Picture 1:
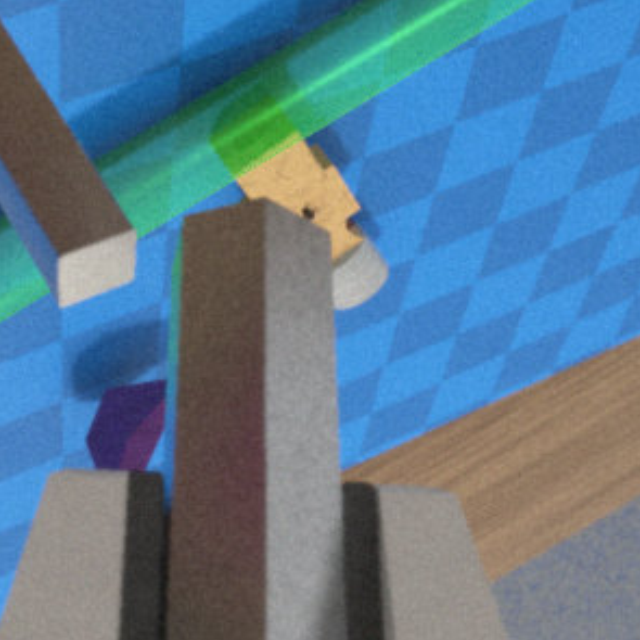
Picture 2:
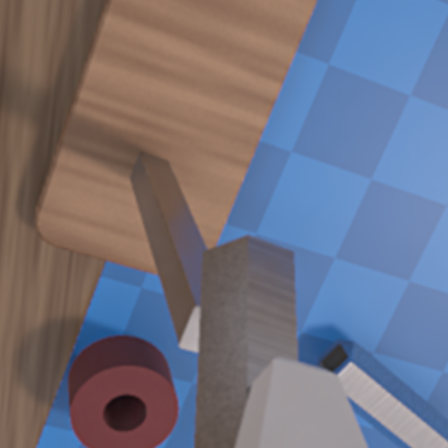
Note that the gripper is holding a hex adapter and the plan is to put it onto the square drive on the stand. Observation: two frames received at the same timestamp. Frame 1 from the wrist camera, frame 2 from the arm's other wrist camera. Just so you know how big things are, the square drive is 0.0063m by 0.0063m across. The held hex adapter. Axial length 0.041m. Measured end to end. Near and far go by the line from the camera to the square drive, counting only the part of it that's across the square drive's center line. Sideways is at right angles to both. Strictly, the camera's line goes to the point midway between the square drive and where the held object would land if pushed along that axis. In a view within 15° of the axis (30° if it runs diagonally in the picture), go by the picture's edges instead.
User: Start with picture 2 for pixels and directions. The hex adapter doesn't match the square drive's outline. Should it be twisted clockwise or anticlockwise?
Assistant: anticlockwise
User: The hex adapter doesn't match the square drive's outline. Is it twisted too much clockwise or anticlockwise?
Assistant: clockwise
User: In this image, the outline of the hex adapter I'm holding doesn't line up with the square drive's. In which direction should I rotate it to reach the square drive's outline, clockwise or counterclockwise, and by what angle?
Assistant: Counterclockwise, 5°.
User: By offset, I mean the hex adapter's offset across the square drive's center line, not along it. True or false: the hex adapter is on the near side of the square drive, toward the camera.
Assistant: True
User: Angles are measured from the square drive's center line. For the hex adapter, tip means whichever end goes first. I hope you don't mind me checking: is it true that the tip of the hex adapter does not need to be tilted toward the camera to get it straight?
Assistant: Yes
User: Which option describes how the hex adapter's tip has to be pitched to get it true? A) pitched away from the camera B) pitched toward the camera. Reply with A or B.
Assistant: A
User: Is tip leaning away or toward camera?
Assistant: toward
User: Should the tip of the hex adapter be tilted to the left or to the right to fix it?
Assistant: The tip should be tilted to the left.
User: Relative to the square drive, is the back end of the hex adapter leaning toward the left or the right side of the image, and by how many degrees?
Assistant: Toward the left side, 20 degrees
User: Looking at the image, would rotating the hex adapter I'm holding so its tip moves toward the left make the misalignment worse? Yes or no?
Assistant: No
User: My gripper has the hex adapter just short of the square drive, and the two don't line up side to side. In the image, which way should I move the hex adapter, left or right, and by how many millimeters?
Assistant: Left, 8.1 mm
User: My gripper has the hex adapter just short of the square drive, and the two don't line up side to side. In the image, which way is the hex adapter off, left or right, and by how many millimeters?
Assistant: Right, 8.1 mm
